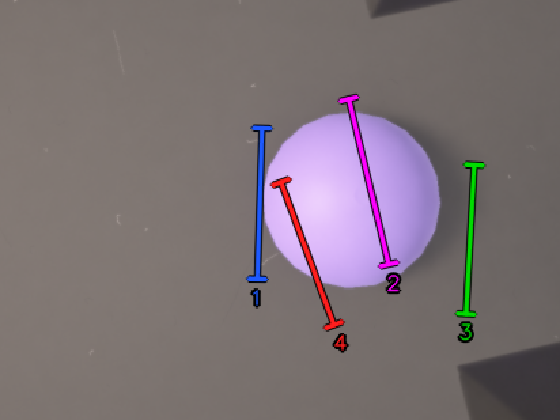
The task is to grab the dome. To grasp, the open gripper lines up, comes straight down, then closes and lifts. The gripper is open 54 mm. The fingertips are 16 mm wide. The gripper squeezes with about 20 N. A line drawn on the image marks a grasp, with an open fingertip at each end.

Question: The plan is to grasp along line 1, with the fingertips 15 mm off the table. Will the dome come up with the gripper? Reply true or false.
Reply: false
